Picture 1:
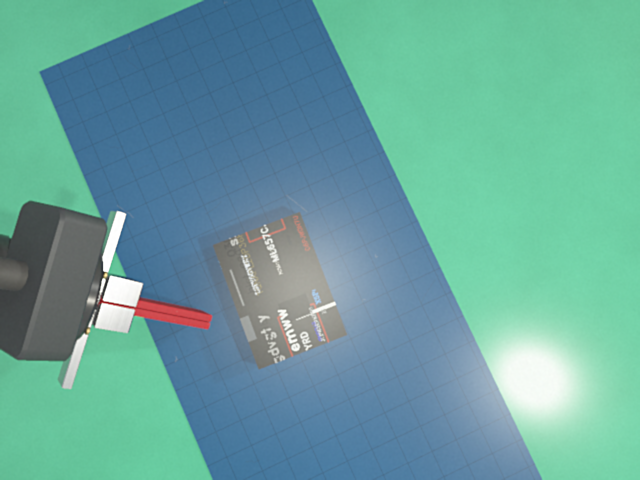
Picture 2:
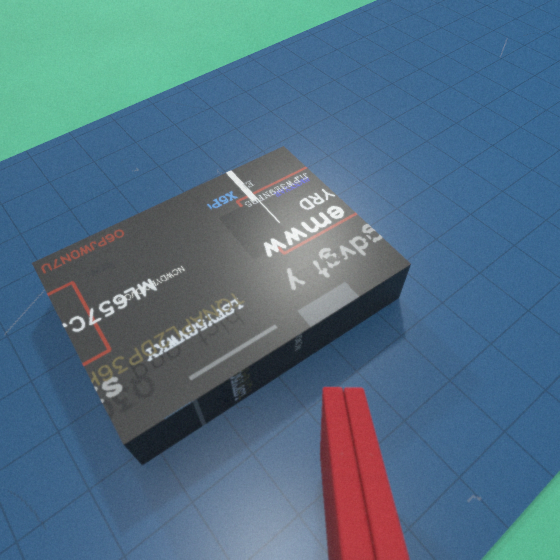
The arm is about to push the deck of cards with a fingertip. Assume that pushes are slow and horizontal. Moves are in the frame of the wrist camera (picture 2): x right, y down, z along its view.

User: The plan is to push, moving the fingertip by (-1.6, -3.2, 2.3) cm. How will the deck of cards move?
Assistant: It slides, and turns counterclockwise by about 10° (seen from above).

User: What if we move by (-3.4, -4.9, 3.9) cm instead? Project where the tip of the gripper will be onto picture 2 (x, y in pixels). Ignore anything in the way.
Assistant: (226, 243)

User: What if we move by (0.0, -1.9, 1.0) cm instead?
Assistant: (336, 340)

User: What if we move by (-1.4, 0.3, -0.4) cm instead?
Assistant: (287, 438)

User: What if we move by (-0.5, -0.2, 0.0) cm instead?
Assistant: (319, 413)
